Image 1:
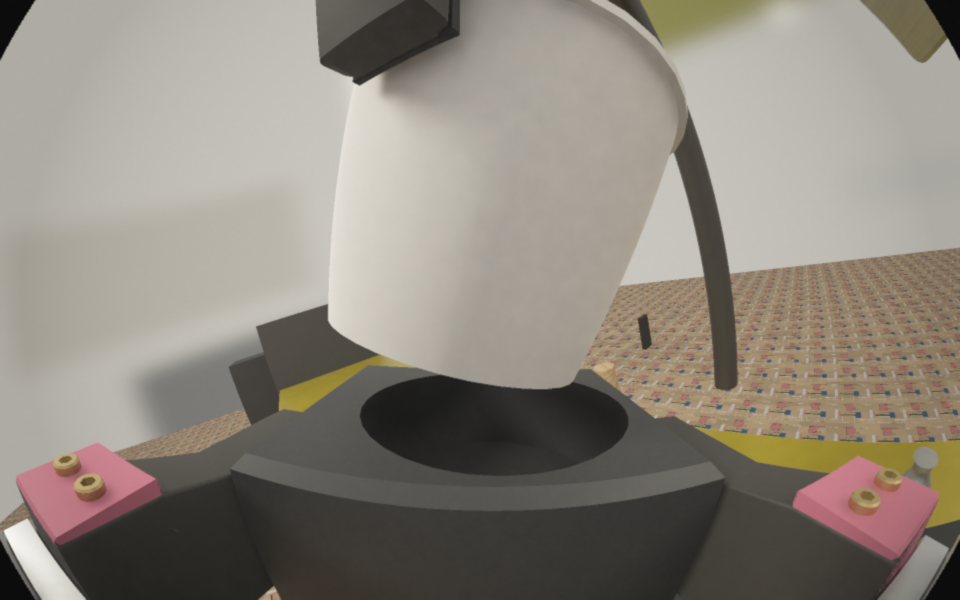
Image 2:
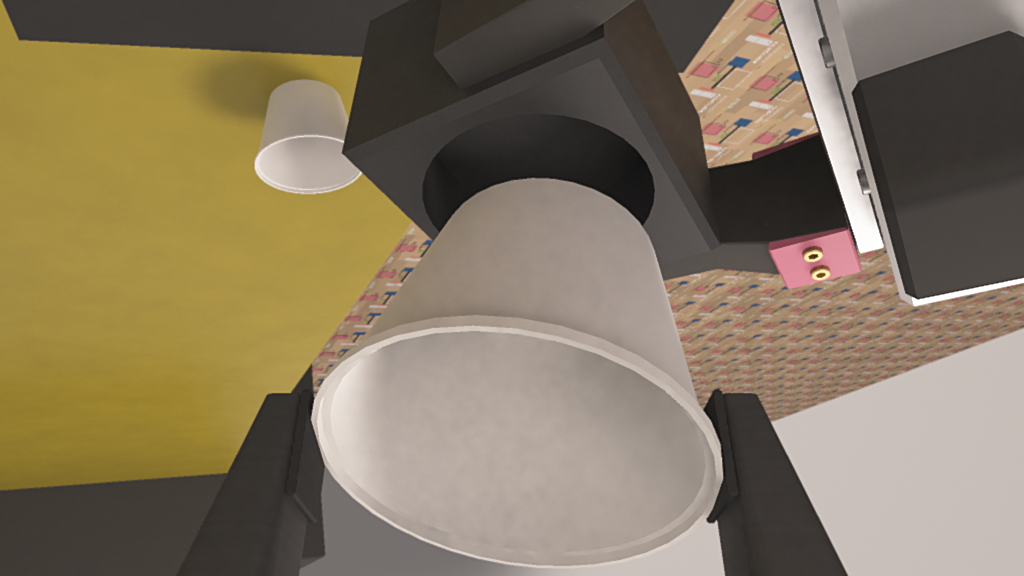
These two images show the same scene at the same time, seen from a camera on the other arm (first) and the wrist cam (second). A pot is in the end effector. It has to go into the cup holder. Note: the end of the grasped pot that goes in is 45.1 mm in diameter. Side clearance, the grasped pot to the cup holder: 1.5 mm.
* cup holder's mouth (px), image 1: (494, 405)
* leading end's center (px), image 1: (452, 342)
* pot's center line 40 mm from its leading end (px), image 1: (505, 139)
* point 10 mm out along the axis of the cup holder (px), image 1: (496, 352)
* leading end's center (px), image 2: (546, 267)
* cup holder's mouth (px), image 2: (537, 201)
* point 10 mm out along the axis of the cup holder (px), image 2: (537, 239)
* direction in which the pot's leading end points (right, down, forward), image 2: [0.15, -0.68, 0.71]
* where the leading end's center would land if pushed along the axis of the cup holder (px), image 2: (546, 225)
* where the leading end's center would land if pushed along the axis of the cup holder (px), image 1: (452, 400)
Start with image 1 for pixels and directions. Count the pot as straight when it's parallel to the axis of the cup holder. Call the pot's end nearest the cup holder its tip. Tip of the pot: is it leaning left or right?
Left.
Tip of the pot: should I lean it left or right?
Right.
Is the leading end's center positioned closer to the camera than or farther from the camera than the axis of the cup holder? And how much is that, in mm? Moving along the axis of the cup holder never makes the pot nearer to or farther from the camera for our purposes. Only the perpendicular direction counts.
farther, 2 mm
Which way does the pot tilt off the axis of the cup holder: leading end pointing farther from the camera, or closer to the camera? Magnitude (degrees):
0°
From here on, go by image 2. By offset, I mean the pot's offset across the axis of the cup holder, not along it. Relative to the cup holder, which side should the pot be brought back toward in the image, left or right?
Left
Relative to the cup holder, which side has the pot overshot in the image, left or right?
Right
